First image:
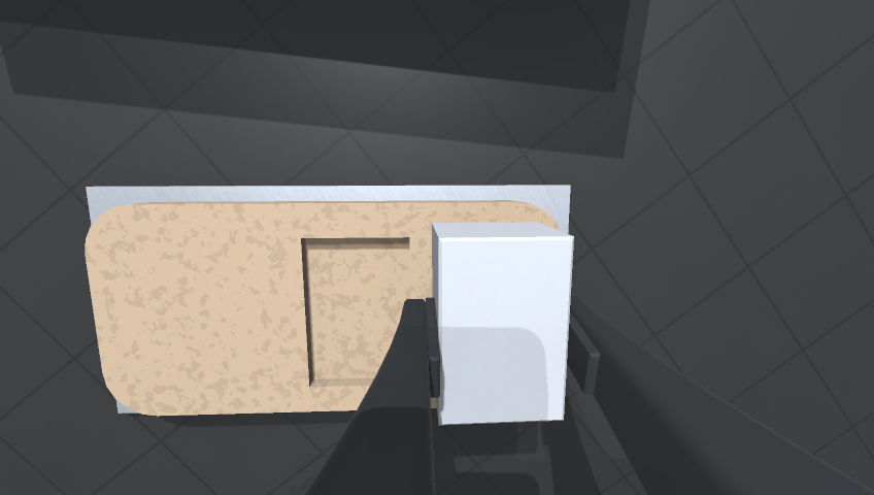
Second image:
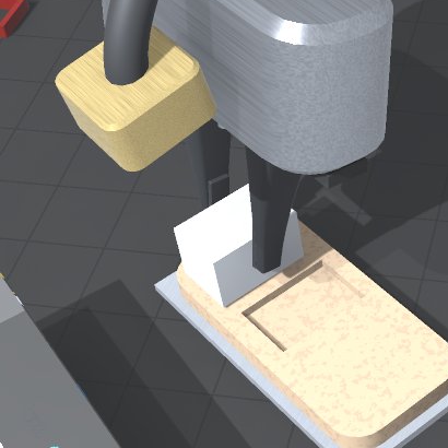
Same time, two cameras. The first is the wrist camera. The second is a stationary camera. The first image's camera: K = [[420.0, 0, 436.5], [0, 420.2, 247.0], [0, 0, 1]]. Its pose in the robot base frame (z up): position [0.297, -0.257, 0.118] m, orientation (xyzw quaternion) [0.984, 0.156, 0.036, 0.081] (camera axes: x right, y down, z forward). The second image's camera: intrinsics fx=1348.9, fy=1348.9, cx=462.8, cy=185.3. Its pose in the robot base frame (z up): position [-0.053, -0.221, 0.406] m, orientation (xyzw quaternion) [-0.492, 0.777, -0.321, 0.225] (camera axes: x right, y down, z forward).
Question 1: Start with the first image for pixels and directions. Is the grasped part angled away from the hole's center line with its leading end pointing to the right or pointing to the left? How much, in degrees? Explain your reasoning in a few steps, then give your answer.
Leading end at [482, 297]
20 mm back along its center line: [498, 324]
If it were straight, that would be at [497, 324]
The difference has a component of 1.6 px to the right
At about 4.63 px/mm, that's 1.6 / 4.63 = 0.3 mm
Its back end leans asin(0.3 / 20) = 1° that way, so its leading end points to the left
Final answer: 1 deg left
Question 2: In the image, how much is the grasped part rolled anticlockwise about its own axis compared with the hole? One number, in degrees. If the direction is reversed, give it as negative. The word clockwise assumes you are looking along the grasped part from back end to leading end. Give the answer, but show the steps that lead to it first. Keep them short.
Across its leading end, its midline runs from [434, 298] to [530, 296]
Matched to the hole, that would run from [434, 298] to [530, 296]
So it's rolled about 0°
Final answer: 0
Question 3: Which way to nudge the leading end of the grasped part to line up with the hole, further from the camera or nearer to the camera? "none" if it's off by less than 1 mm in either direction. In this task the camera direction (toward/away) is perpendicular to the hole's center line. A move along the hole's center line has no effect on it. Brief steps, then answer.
The first image: leading end at [482, 297], hole at [358, 314]
The second image: leading end at [245, 265], hole at [303, 304]
Let g be the gap along the axis, d the offset away from the first image's camera, and s the offset to the right in the first image
s ≈ 32.6 mm
In the first image it looks -15.7 mm out along the axis: 0.35 g + 0.85 d - 0.39 s = -15.7
In the second image it looks 19.6 mm out along the axis: 0.67 g + 0.39 d + 0.63 s = 19.6
Solving: g = 0.8 mm, d = -3.9 mm
Final answer: further
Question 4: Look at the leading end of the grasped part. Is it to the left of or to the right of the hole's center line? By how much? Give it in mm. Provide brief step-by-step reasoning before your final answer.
Leading end at [482, 297], hole at [358, 314]
Gap along the axis ≈ 0.5 mm
Pushed straight in, it lands at [482, 296]
Its miss has a component of 124.8 px to the right
Scale that way ≈ 3.83 px/mm
Offset = 124.8 / 3.83 = 32.6 mm
Final answer: 32.6 mm right
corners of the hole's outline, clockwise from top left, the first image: [300, 238], [409, 237], [411, 384], [309, 386]
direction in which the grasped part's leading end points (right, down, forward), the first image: [-0.06, -0.18, 0.98]
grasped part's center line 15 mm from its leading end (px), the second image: [239, 238]
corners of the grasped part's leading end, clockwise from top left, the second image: [187, 273], [264, 225], [302, 256], [224, 307]
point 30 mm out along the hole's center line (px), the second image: [293, 251]
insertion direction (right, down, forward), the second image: [0.03, 0.72, 0.69]
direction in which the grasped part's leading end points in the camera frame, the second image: [0.04, 0.73, 0.68]
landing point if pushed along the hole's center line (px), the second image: [245, 265]
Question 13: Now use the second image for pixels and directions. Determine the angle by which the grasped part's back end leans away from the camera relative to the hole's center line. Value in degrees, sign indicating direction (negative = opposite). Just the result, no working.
1
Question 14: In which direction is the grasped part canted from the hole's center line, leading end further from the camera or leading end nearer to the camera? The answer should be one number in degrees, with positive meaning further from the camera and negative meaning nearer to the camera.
-1
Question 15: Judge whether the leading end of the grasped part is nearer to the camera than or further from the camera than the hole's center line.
further
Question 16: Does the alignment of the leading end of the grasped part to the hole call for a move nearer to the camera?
yes
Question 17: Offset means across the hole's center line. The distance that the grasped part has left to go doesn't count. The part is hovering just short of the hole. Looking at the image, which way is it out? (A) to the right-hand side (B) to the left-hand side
B
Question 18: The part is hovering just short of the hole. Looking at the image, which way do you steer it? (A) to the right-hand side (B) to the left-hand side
A
